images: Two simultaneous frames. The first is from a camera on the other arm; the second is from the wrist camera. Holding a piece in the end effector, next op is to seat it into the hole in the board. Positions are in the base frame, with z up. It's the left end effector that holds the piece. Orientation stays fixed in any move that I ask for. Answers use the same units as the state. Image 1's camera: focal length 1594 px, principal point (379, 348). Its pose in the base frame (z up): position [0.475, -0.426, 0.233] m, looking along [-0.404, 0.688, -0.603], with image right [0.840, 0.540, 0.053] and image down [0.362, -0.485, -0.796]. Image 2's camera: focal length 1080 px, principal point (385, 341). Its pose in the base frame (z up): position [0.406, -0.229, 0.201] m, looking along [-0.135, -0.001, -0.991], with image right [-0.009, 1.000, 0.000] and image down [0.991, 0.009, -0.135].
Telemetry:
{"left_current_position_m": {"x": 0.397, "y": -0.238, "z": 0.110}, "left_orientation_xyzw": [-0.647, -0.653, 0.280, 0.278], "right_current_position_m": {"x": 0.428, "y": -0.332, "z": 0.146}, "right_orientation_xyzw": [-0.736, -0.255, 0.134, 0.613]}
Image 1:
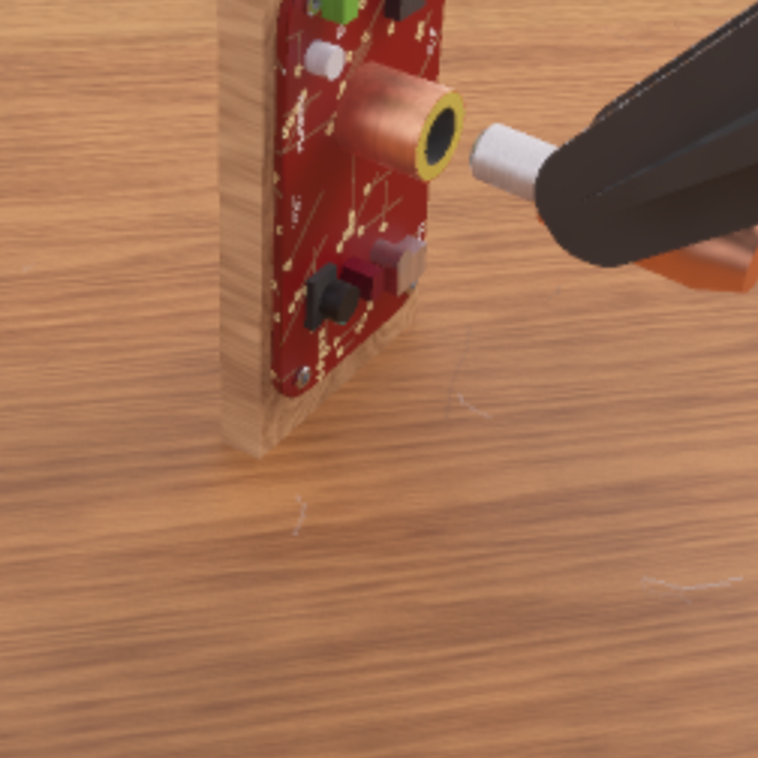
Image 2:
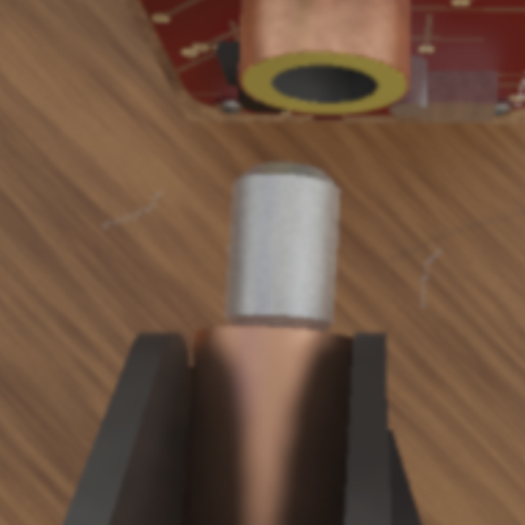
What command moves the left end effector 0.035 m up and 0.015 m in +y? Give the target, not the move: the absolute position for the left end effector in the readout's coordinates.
{"x": 0.397, "y": -0.223, "z": 0.145}
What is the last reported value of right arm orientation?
[-0.736, -0.255, 0.134, 0.613]
